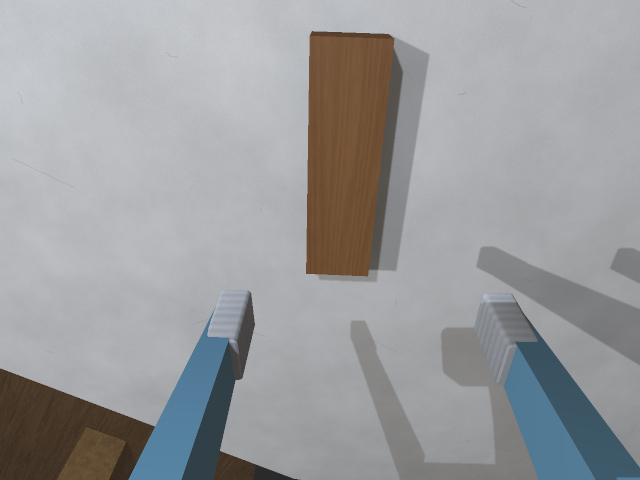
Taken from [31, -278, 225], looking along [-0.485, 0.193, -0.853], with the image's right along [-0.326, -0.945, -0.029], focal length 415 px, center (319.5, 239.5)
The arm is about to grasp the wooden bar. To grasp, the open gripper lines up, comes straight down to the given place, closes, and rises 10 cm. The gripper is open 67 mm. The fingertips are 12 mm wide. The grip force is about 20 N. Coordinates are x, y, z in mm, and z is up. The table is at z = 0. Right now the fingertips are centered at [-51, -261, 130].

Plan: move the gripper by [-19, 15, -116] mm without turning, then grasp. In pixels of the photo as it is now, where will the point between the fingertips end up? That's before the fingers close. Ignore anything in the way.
[335, 203]

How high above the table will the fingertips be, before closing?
13 mm

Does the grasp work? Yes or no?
Yes

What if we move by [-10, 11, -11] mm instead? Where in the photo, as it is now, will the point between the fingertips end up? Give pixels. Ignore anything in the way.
[340, 316]

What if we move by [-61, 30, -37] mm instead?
[334, 368]

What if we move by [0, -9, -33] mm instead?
[384, 243]
